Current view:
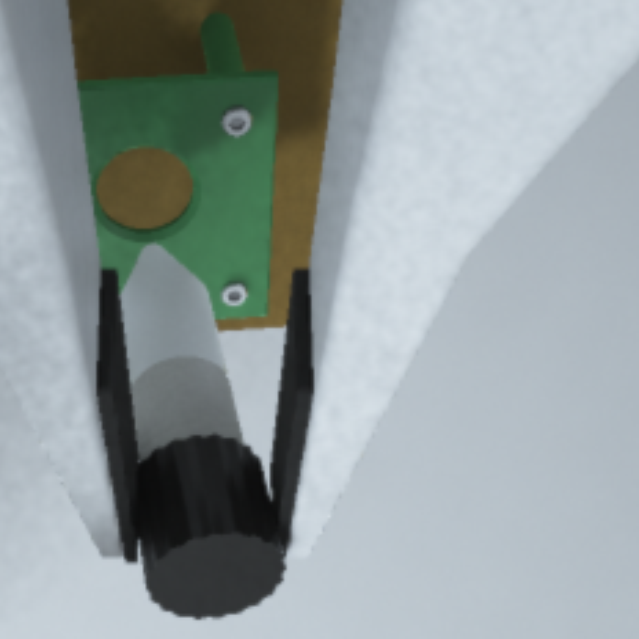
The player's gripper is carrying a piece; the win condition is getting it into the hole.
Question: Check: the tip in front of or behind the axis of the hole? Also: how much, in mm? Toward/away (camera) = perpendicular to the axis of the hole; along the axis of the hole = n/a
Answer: 1.8 mm behind
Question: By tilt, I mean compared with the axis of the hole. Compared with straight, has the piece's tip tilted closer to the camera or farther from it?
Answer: Closer to the camera.
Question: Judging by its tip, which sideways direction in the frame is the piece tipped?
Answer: Left
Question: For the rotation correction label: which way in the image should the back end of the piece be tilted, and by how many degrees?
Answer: Left, 3°
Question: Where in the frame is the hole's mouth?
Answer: [145, 195]
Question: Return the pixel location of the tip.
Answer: [152, 253]
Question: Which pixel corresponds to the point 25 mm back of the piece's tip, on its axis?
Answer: [178, 382]
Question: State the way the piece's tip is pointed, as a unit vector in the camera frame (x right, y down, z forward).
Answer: [-0.15, -0.79, 0.59]
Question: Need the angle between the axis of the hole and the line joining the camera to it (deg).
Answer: 34
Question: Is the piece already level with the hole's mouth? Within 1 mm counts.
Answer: no
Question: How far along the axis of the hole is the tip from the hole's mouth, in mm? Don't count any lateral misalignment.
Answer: 10.9 mm
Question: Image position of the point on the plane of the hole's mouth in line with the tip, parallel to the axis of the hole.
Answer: [147, 206]
